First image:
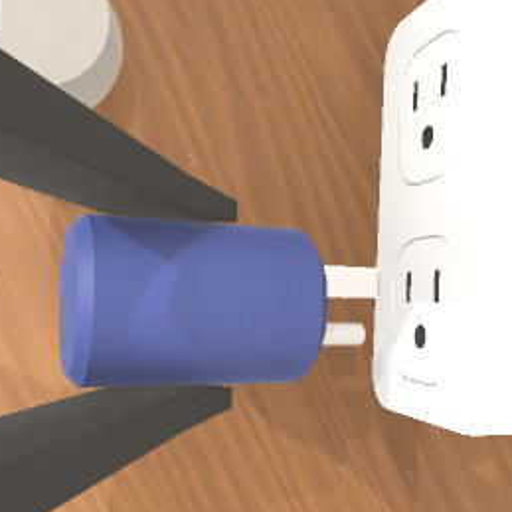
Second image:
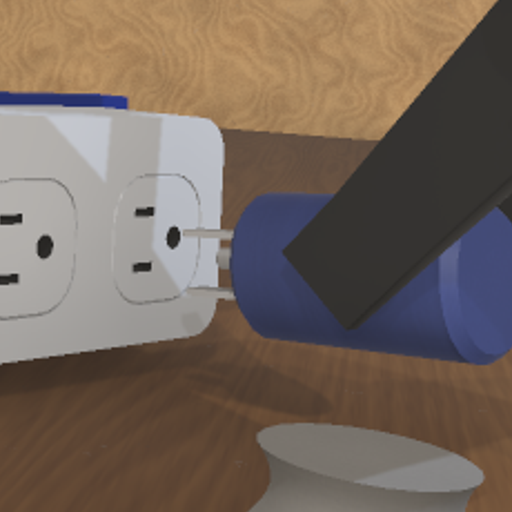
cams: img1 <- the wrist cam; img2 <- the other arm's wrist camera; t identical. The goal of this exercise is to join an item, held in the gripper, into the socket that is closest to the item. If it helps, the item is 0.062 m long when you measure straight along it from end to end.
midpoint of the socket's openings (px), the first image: (421, 309)
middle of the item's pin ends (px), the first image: (361, 307)
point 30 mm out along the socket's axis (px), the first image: (291, 303)
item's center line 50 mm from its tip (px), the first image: (132, 301)
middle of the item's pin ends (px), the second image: (205, 259)
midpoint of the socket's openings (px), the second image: (157, 238)
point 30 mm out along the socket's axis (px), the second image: (273, 261)
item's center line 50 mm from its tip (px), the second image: (429, 276)
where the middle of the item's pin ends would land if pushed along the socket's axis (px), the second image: (157, 249)
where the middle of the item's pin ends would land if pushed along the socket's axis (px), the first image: (415, 309)
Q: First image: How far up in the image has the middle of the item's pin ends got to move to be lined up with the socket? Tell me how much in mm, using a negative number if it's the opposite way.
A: +0.1
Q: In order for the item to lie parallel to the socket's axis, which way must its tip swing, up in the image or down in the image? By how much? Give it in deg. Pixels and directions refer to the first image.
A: down, 1°
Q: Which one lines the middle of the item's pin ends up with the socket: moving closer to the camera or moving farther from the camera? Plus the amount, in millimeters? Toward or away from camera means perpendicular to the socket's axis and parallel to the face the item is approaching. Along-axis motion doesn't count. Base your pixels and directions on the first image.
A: closer, 2.6 mm
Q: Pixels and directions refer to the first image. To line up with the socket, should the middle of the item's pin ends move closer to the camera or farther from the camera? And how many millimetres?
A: closer, 2.6 mm
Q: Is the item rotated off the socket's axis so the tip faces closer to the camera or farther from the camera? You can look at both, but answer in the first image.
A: farther
